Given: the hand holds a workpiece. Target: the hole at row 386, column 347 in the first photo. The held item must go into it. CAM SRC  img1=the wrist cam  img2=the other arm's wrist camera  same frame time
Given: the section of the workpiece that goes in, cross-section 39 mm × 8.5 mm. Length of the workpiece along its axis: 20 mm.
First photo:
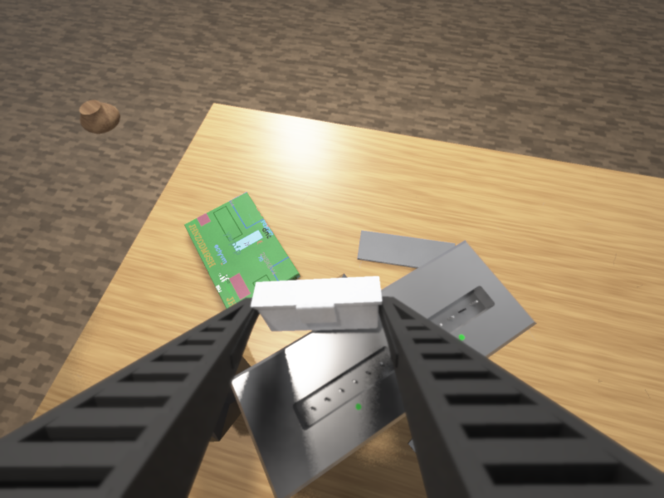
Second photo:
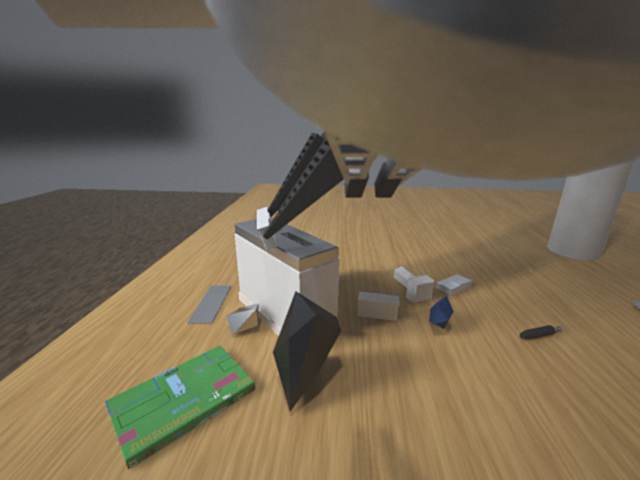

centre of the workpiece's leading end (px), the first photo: [323, 319]
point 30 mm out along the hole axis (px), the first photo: [350, 391]
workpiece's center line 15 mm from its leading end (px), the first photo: [317, 298]
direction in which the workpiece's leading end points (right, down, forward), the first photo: [0.10, 0.64, 0.76]
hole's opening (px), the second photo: [296, 238]
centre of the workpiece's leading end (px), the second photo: [270, 237]
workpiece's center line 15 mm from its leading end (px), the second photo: [264, 222]
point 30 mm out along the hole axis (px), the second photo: [295, 205]
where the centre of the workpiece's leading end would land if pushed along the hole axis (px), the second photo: [270, 243]
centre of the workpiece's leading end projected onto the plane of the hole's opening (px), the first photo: [324, 321]
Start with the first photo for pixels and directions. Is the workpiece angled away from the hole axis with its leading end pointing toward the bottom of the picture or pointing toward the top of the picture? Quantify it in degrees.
down, 16 deg
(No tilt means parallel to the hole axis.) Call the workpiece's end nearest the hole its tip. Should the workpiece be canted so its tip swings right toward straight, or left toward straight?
Left
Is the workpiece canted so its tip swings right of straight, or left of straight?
Right
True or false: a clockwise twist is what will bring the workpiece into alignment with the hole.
False
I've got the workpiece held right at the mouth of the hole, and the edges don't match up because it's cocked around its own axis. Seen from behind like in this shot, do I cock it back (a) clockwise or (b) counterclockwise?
b
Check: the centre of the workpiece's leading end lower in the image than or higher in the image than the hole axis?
higher
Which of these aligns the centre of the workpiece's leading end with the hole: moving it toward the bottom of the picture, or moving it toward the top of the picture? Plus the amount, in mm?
down, 22 mm
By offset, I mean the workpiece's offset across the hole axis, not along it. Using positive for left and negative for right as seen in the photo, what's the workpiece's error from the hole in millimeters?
+8 mm
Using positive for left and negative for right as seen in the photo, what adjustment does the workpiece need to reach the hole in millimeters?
-8 mm
